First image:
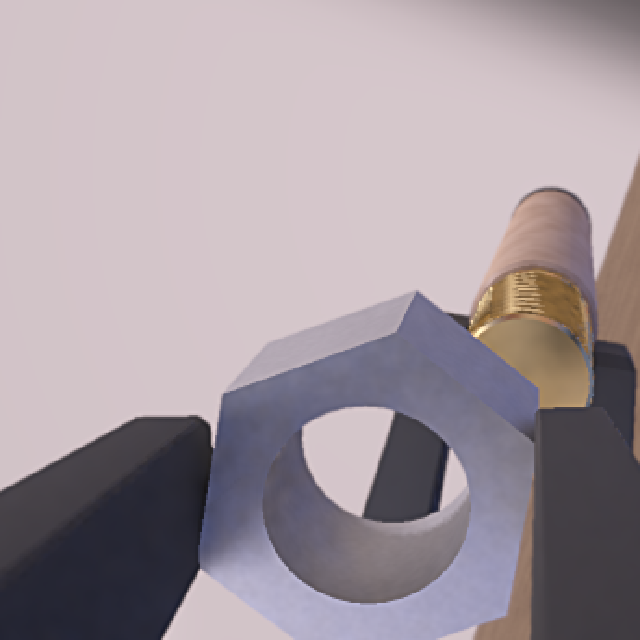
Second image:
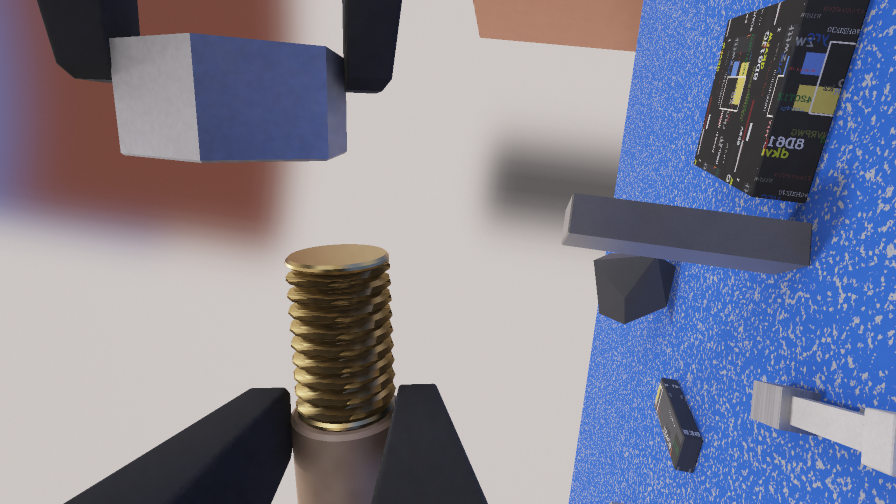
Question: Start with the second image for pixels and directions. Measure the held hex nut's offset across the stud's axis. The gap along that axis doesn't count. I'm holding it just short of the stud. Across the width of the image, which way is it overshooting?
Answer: To the left.

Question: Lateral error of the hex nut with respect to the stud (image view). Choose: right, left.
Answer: Left

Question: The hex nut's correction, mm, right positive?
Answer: 11.7 mm

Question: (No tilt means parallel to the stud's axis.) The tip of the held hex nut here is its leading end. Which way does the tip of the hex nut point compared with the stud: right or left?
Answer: Left

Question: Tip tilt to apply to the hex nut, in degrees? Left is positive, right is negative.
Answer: -2.0°

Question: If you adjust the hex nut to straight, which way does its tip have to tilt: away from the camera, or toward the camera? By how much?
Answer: Toward the camera, 2.3 degrees

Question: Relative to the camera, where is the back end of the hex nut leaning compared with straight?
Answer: Toward the camera

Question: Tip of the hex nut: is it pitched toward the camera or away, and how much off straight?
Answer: Away, 2.3°
